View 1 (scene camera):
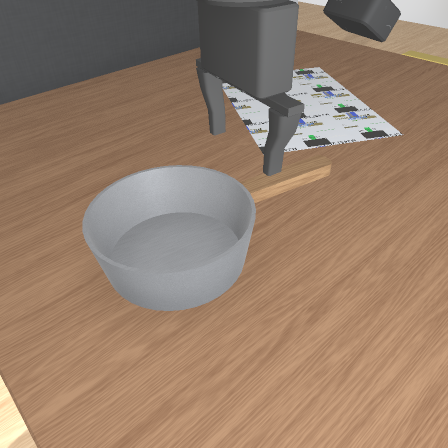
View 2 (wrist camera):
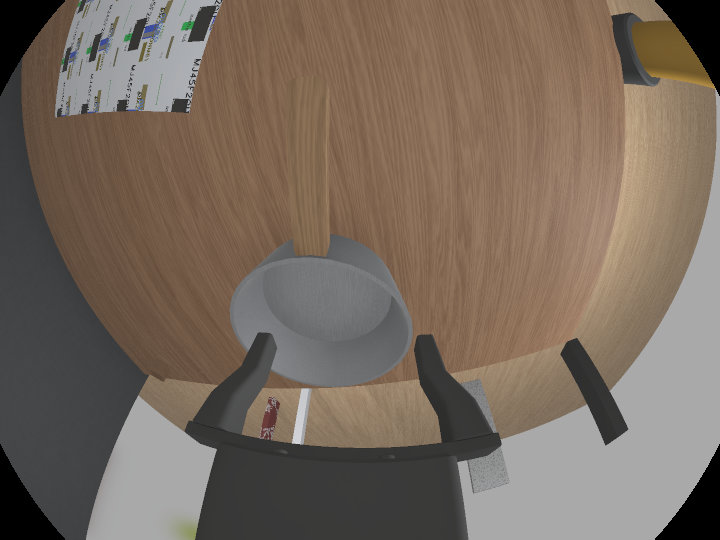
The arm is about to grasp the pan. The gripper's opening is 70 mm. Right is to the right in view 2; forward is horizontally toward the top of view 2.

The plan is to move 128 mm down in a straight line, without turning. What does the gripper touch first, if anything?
The pan
